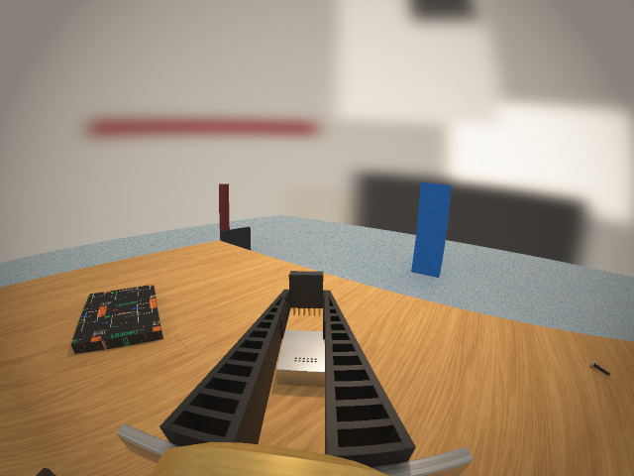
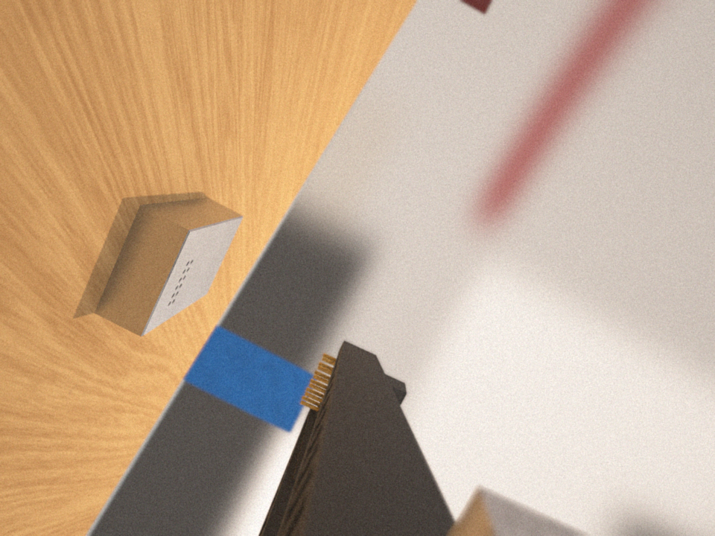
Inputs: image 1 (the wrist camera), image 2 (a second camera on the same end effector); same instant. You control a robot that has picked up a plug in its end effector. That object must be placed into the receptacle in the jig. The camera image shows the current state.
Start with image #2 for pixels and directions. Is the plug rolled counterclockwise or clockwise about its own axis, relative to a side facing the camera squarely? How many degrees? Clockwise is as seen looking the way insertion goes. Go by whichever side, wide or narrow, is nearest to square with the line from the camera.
25° counterclockwise

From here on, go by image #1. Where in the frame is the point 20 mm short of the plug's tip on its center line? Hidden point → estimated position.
(306, 288)

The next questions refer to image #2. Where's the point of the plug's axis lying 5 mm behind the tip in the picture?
(325, 384)

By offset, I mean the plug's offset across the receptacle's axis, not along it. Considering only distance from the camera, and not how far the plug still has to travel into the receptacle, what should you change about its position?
Move it farther from the camera

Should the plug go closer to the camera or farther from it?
Farther

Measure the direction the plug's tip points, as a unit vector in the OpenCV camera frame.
[-0.90, -0.43, -0.06]

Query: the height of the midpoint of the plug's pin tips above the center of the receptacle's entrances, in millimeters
59.5

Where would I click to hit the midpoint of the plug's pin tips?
(311, 378)

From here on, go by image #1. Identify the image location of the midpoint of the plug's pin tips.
(307, 314)

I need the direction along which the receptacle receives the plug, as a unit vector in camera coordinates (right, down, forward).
[-0.04, 0.98, 0.22]

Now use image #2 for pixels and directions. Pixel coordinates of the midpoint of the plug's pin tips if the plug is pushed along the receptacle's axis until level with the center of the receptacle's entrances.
(155, 297)

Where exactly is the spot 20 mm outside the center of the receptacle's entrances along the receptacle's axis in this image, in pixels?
(228, 307)

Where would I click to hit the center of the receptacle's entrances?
(180, 282)

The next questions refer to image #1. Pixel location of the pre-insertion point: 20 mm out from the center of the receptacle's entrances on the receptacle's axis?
(306, 342)

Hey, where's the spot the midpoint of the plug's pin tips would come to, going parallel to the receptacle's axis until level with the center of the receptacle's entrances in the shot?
(305, 375)

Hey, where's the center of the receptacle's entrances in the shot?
(305, 359)
